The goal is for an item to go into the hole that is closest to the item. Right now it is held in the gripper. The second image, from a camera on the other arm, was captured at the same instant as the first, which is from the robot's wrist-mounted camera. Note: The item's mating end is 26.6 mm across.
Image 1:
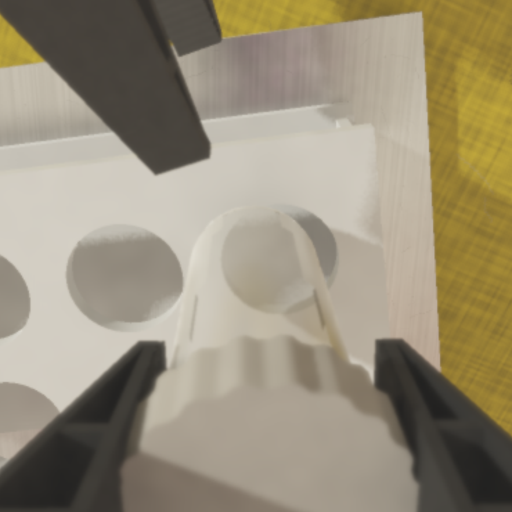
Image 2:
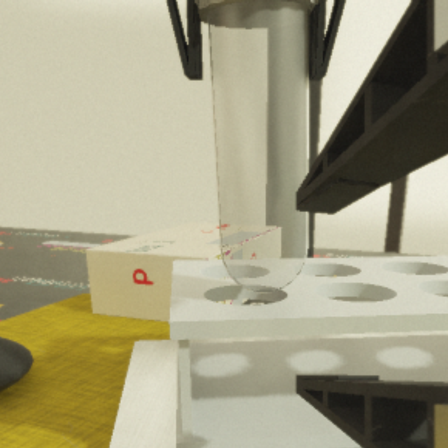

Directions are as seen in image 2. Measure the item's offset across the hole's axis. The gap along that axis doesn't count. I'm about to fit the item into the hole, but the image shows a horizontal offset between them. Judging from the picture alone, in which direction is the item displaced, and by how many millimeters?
Right, 6.2 mm.
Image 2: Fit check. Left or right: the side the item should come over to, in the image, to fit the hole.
Left
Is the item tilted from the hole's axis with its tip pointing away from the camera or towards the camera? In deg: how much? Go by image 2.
0 degrees
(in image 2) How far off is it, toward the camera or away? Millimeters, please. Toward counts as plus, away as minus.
+3.8 mm
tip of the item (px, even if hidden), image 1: (252, 248)
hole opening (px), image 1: (279, 260)
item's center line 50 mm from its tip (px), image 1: (259, 359)
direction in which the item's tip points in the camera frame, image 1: [-0.05, -0.33, 0.94]
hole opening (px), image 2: (245, 294)
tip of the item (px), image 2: (265, 291)
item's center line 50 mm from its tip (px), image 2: (260, 114)
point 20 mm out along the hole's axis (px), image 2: (245, 230)
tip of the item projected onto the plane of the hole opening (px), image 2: (264, 297)
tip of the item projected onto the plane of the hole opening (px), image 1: (253, 245)
